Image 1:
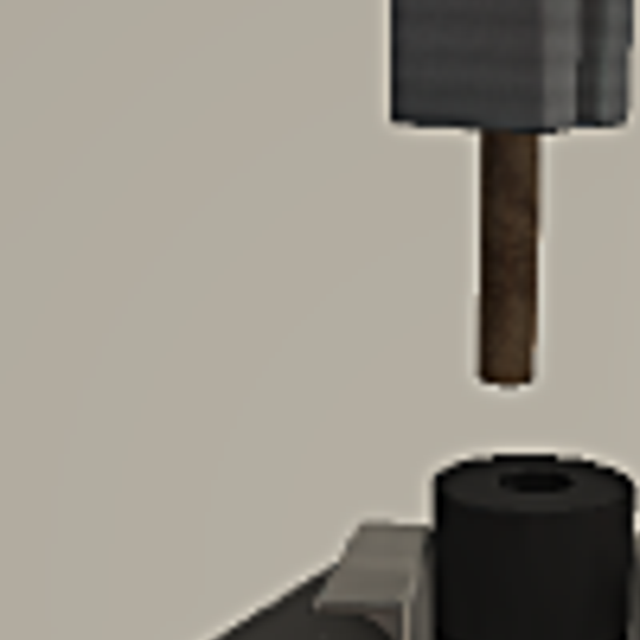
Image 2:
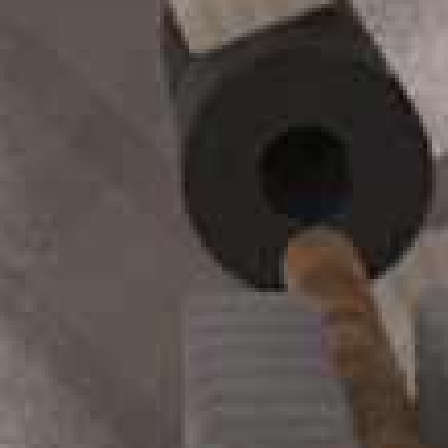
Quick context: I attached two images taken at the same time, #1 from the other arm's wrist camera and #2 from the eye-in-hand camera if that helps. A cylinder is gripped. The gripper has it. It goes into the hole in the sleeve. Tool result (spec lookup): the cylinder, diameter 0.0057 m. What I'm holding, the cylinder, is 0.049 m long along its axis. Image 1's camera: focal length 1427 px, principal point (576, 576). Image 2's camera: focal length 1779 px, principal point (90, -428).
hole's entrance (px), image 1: (534, 481)
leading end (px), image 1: (506, 380)
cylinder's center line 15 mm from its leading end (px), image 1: (509, 225)
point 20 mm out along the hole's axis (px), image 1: (540, 279)
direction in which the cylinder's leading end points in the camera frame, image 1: [-0.04, 0.94, 0.35]
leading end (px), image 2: (320, 264)
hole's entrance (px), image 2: (307, 175)
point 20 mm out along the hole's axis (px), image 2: (340, 270)
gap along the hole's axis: 9.8 mm
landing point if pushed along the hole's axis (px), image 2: (305, 218)
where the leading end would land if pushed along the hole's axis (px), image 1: (504, 475)
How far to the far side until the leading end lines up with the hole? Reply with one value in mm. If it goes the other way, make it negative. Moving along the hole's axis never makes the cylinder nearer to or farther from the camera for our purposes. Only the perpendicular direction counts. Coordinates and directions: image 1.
-1.6
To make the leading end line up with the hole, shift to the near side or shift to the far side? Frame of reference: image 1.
near side
